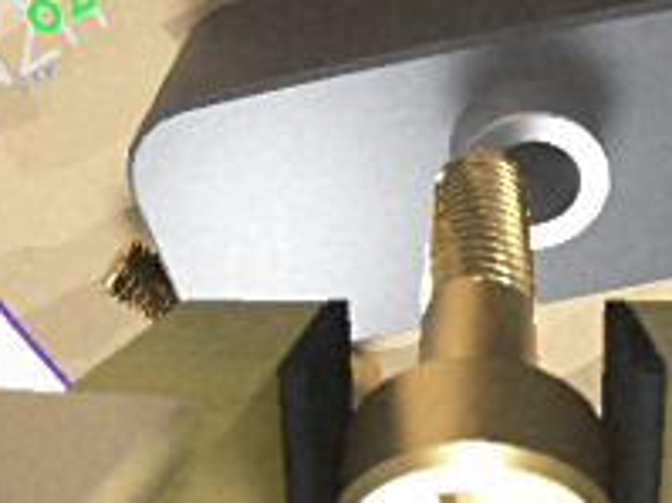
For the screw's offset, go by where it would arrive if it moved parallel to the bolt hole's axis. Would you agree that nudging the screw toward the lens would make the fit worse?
Yes
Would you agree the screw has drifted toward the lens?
Yes
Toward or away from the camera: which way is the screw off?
Toward the camera
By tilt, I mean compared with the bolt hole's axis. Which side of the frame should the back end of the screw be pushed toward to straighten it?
Right
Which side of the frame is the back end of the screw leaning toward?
Left
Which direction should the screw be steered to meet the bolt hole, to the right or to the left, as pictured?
It should be steered to the right.
